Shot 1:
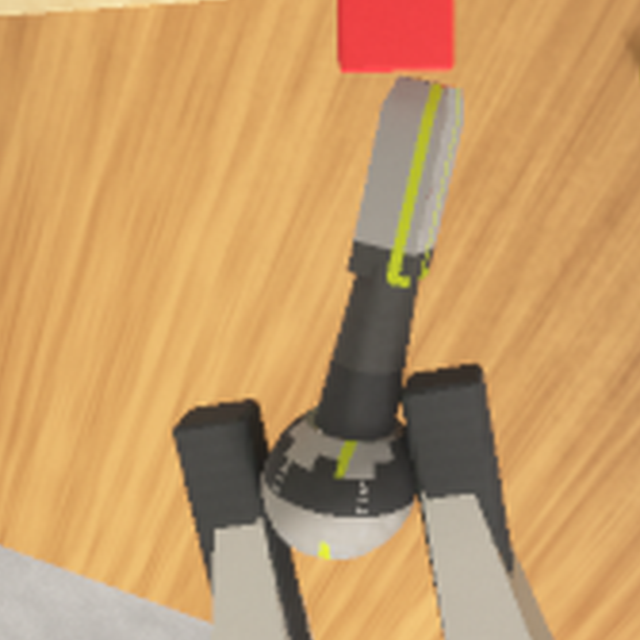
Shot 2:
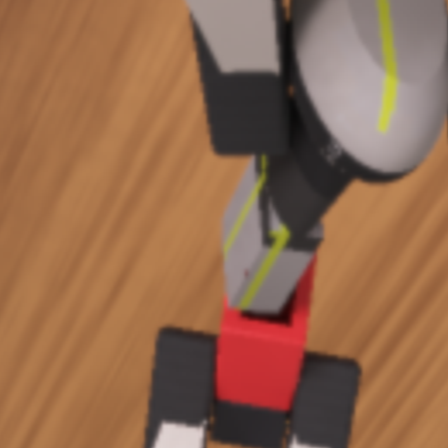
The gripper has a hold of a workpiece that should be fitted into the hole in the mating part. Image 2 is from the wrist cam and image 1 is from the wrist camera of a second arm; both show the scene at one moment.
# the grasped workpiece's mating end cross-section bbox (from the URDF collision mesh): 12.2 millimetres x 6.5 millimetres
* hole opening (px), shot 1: [395, 70]
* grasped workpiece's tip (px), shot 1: [431, 82]
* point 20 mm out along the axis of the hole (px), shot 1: [396, 272]
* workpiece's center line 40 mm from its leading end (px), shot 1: [347, 460]
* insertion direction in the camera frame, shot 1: [-0.02, -0.93, -0.36]
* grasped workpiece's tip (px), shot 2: [243, 277]
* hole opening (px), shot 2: [271, 280]
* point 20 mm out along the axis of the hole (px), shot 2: [287, 178]
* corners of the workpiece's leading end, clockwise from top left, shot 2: [222, 242], [258, 247], [264, 312], [227, 307]
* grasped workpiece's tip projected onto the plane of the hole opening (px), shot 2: [242, 282]
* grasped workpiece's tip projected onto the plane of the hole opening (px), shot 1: [431, 70]
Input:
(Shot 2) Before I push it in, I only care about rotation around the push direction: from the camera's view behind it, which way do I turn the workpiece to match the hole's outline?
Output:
Clockwise
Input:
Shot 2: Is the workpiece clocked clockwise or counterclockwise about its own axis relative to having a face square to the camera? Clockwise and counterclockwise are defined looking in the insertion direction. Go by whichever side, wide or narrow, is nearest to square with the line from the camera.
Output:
counterclockwise
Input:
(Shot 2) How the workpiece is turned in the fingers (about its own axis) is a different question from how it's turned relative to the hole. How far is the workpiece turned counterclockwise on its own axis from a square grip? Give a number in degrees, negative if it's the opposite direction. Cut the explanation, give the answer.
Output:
+5
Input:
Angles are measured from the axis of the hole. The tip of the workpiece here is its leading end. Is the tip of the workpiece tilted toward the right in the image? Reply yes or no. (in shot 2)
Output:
no
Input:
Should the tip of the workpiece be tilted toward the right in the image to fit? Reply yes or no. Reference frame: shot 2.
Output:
yes
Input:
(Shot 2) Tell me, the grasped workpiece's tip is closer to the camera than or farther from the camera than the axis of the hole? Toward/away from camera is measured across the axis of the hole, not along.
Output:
closer
